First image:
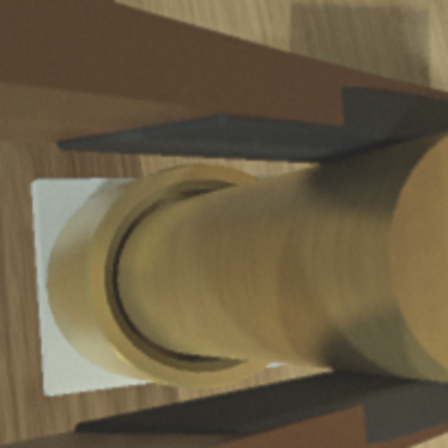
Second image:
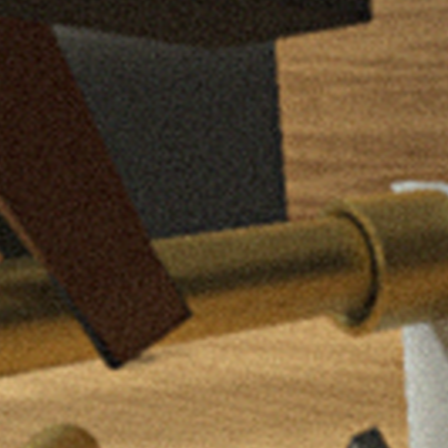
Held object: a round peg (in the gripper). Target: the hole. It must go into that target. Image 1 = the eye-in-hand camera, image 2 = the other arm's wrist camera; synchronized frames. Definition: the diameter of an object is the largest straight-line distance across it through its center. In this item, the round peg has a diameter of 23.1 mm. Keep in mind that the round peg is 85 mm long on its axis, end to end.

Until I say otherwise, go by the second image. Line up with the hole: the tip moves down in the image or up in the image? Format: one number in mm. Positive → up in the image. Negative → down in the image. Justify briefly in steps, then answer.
Tip at [344, 263], hole at [345, 268]
Gap along the axis ≈ 0.2 mm
Pushed straight in, it lands at [345, 263]
Its miss has a component of 4.5 px up in the image
Scale that way ≈ 4.16 px/mm
Offset = 4.5 / 4.16 = 1.1 mm
=> -1.1
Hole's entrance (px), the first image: [207, 275]
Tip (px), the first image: [200, 275]
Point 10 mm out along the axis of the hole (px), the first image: [230, 273]
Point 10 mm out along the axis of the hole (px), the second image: [309, 274]
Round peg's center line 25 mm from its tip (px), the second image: [250, 279]
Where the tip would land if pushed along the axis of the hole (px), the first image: [200, 275]
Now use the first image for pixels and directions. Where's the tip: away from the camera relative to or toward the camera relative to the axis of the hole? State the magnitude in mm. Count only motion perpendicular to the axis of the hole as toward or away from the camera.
1.1 mm toward
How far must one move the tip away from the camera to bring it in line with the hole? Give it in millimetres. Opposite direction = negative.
1.1
